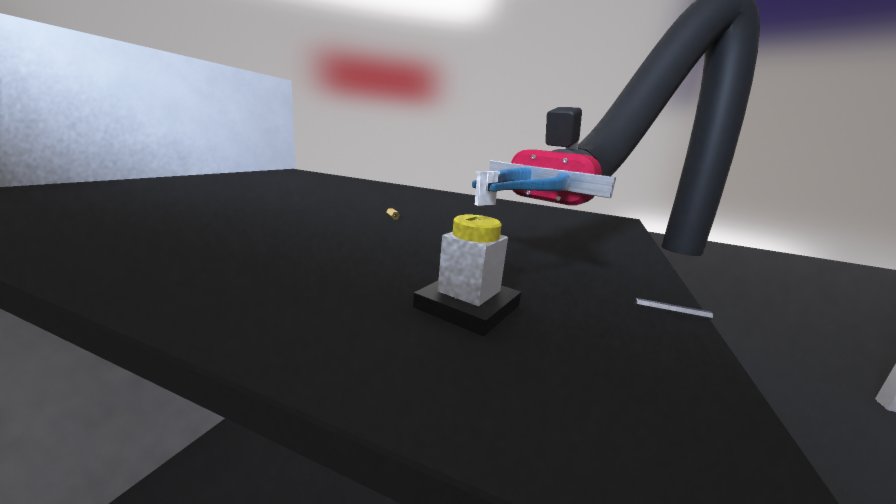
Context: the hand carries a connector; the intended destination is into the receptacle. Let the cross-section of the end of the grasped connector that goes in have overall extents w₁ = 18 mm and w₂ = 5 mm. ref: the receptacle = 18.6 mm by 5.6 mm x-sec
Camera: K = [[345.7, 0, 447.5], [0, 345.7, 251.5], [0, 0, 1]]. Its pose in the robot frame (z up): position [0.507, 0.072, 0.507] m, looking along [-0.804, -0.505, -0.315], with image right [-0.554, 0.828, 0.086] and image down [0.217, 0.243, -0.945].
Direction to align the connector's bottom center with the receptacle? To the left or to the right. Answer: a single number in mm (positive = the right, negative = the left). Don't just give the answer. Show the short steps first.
Bottom at [485, 204], receptacle at [473, 218]
Gap along the axis ≈ 13.1 mm
Pushed straight in, it lands at [483, 220]
Its miss has a component of 9.8 px to the right
Scale that way ≈ 1.22 px/mm
Offset = 9.8 / 1.22 = 8.0 mm
Final answer: -8.0
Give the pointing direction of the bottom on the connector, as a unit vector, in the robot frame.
[0.00, 0.03, -1.00]
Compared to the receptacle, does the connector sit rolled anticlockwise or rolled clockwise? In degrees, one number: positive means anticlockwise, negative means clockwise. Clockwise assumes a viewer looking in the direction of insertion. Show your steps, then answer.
Across its bottom, its midline runs from [476, 205] to [493, 204]
Matched to the receptacle, that would run from [479, 206] to [490, 203]
So it's rolled about 24° clockwise
Final answer: -24
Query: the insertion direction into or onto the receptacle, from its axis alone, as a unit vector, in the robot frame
[0.00, 0.00, -1.00]
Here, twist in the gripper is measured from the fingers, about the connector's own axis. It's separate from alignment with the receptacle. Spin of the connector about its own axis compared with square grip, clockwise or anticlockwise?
Clockwise
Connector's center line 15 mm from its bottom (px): [486, 186]
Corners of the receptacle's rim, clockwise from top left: [464, 219], [476, 216], [481, 217], [470, 220]
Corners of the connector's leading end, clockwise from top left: [474, 204], [491, 203], [495, 204], [478, 205]
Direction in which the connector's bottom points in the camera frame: [-0.06, 0.95, 0.30]
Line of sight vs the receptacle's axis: 78 deg
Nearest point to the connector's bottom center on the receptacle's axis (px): [475, 202]
